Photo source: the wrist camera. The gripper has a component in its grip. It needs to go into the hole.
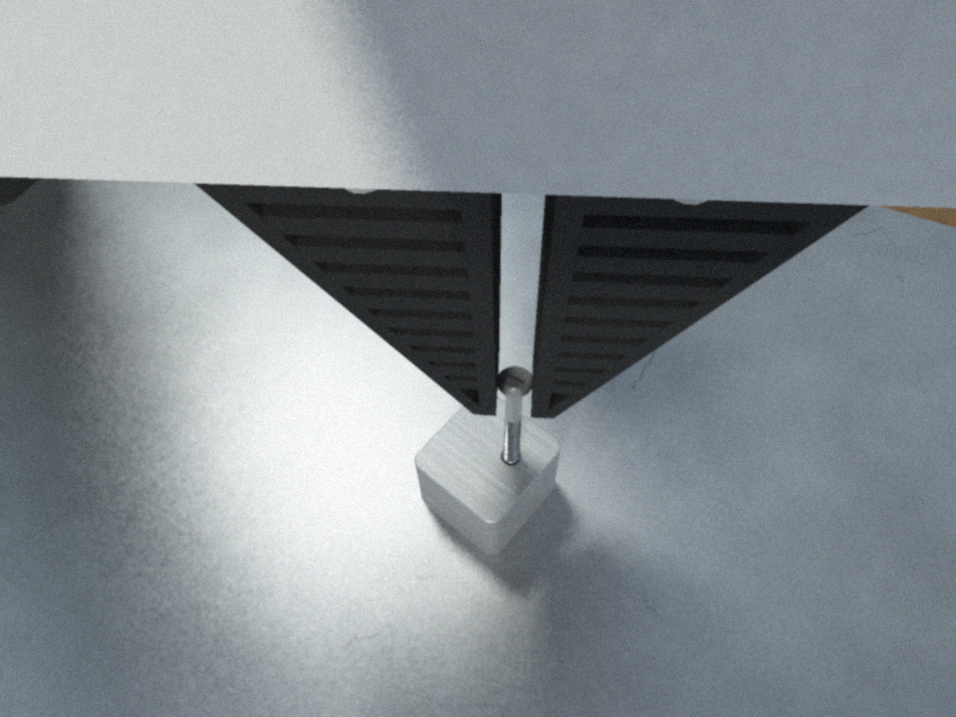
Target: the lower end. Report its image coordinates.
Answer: [511, 457]

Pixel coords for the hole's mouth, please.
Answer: [511, 456]

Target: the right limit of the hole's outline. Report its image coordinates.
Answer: [520, 456]

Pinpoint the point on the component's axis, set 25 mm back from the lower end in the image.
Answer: [514, 385]

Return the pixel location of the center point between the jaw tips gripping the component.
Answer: [514, 387]

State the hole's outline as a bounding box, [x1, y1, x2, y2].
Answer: [502, 447, 520, 464]

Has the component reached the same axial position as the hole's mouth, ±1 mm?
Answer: Yes

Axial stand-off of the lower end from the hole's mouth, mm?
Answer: 0.5 mm

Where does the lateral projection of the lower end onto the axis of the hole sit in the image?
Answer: [511, 455]

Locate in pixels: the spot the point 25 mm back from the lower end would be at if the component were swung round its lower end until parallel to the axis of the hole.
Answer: [513, 404]

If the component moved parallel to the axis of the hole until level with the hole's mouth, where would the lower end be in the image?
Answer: [511, 458]

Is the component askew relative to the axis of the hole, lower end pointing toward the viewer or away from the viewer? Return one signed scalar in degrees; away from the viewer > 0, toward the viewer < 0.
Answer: -12

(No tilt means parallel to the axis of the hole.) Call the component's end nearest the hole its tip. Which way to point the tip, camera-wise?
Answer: Away from the camera.

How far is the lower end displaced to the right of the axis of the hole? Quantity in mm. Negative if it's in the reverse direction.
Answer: 0.0
